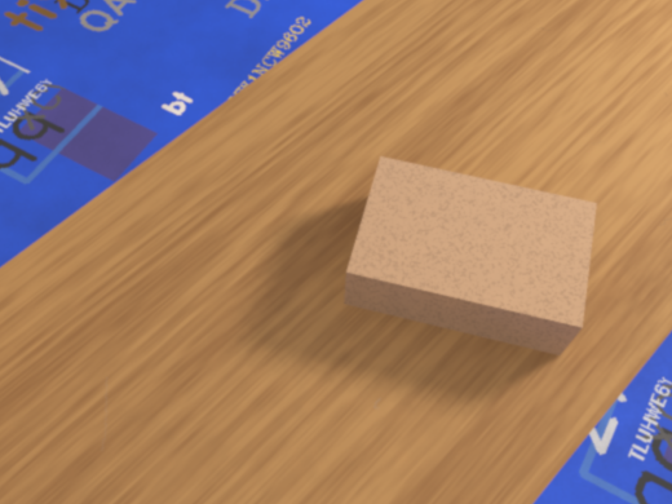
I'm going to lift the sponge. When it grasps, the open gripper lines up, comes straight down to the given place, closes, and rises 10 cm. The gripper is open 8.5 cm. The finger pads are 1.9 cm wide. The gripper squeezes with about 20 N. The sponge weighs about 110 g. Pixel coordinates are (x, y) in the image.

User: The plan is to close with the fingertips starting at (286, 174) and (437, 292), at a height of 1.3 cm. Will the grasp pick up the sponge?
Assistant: No.
